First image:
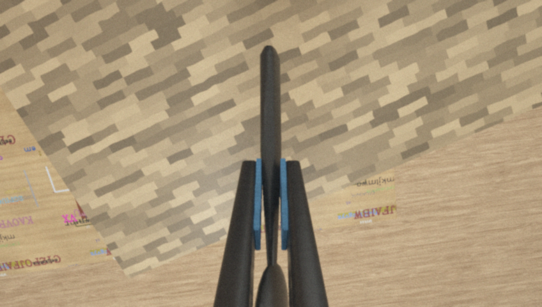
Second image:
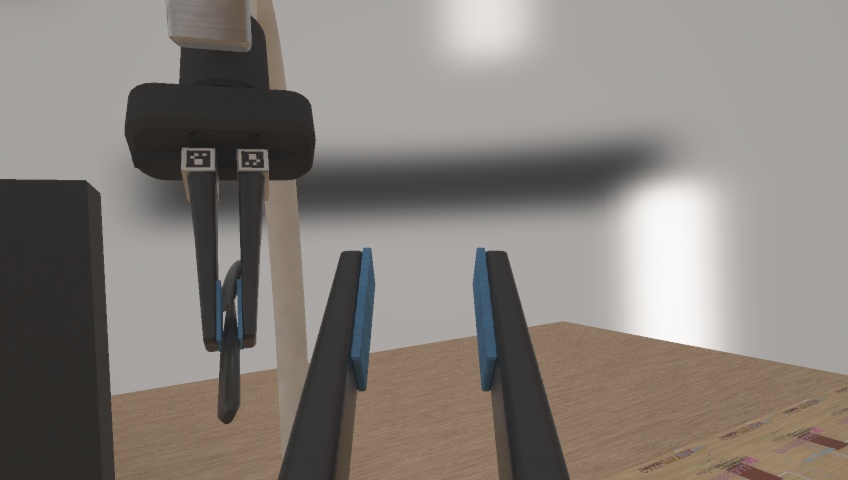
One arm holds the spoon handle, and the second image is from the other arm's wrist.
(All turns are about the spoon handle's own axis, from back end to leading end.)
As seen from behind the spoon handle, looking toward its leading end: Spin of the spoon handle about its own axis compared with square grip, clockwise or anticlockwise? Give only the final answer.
Anticlockwise

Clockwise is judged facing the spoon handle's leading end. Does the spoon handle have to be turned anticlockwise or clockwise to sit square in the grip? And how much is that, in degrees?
27° anticlockwise

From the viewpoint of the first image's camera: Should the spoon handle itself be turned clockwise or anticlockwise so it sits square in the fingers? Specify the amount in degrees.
27° clockwise
